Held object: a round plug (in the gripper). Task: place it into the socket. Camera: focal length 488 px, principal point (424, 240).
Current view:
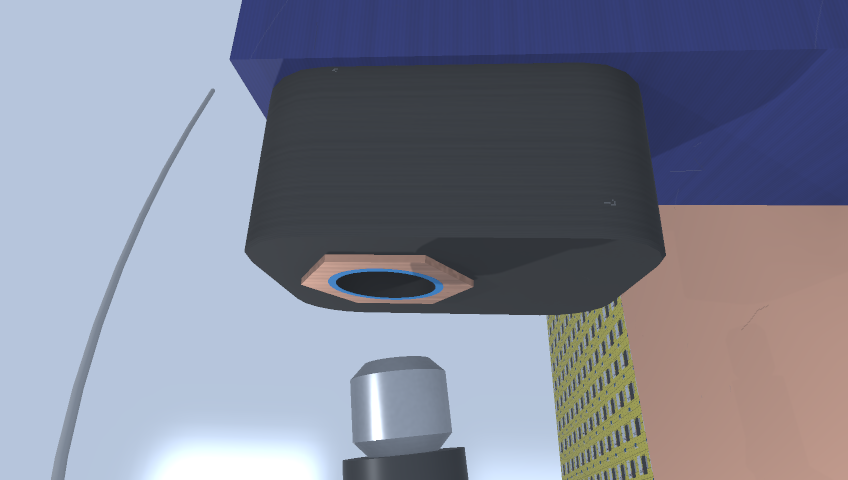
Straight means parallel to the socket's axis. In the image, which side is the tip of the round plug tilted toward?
Left
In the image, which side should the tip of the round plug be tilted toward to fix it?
Right
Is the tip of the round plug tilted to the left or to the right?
The tip is tilted to the left.
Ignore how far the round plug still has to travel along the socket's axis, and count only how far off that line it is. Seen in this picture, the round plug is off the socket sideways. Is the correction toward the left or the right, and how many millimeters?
Toward the left, 2.5 mm
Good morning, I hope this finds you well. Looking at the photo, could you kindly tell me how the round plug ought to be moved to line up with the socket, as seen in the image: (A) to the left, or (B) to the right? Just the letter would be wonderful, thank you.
A
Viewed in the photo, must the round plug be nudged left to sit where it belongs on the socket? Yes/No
Yes
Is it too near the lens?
No
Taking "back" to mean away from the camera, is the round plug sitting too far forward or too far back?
too far back
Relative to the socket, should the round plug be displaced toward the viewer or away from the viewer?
Toward the viewer
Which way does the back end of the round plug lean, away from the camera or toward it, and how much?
Toward the camera, 2 degrees.
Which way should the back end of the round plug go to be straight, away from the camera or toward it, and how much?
Away from the camera, 2 degrees.
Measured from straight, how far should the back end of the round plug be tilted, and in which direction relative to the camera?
2°, away from the camera
